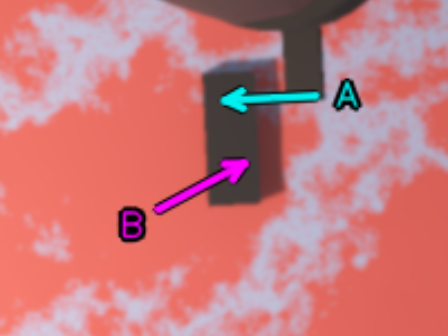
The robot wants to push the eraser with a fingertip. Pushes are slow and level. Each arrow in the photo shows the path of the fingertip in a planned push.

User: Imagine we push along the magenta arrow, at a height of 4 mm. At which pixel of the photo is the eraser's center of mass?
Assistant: [231, 137]

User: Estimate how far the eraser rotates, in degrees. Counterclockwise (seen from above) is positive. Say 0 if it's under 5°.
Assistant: 38
